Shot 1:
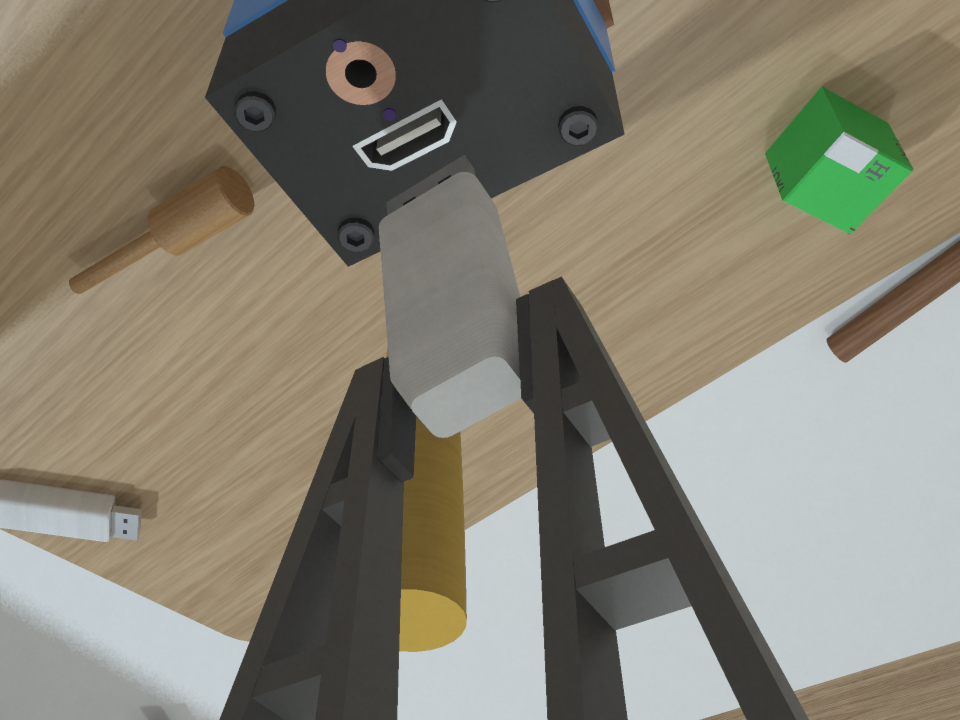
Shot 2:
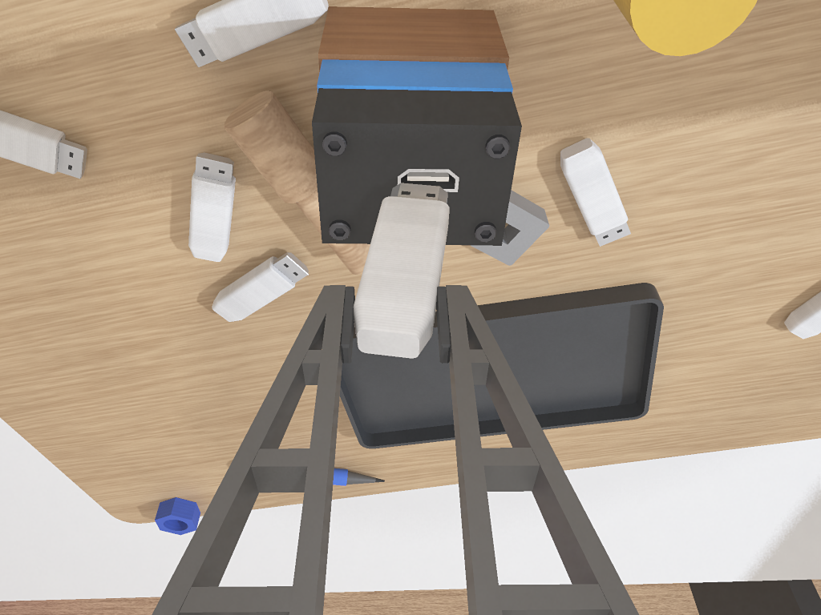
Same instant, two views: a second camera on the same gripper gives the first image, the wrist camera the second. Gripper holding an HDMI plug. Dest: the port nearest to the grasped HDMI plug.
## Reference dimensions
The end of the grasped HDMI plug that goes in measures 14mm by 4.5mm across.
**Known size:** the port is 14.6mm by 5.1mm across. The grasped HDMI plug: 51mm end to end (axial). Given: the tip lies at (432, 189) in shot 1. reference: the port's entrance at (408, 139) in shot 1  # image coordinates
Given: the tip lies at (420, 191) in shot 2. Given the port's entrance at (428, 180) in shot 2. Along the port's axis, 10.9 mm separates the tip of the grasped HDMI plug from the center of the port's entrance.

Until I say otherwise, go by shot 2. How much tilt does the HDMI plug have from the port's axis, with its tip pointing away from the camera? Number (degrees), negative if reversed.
-2

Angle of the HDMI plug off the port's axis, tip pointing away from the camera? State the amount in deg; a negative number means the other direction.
-2

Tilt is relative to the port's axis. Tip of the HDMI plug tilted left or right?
Right

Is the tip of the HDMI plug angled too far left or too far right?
Too far right

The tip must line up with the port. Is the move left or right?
right

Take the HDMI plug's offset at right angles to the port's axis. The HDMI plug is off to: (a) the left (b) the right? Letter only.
a

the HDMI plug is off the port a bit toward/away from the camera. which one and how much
toward, 3.9 mm

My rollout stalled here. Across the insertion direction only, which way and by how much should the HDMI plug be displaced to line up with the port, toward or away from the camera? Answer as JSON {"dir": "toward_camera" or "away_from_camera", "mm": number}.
{"dir": "away_from_camera", "mm": 3.9}

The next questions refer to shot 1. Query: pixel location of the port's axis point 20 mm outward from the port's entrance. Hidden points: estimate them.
(402, 215)

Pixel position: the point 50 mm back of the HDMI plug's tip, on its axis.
(467, 394)

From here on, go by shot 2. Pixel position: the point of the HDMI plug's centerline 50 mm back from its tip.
(388, 341)

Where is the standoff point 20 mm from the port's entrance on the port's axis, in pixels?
(431, 224)

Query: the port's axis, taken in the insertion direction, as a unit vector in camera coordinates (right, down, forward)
[-0.01, -0.69, 0.72]

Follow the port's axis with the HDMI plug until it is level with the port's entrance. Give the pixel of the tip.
(419, 168)

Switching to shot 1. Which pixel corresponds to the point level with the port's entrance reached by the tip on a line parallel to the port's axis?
(434, 149)

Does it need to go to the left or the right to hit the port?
left
